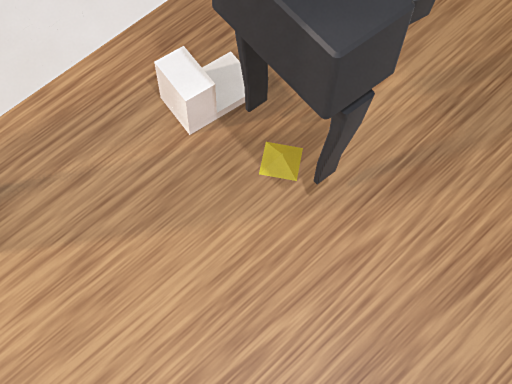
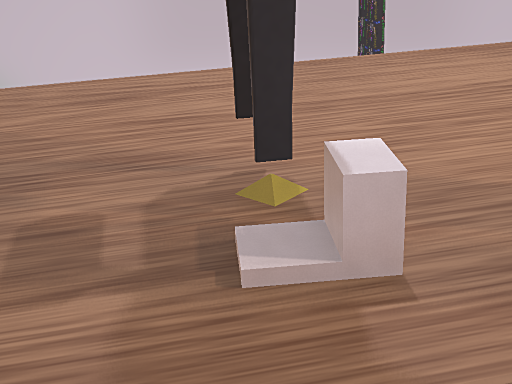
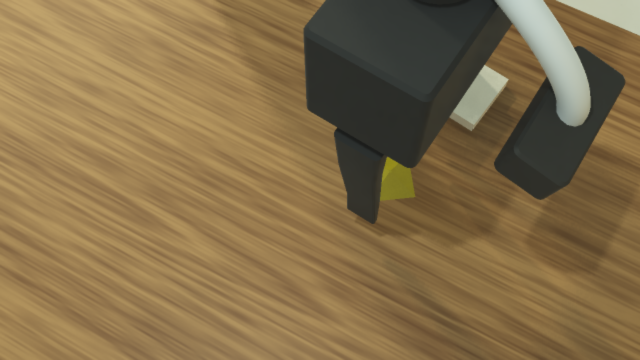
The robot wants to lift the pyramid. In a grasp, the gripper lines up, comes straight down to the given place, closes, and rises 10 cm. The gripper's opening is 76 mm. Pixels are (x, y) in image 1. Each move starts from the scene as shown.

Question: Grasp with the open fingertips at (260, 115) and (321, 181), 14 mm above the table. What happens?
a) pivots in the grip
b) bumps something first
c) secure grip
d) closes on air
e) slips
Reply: d

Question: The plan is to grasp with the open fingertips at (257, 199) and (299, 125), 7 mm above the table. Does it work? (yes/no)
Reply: no
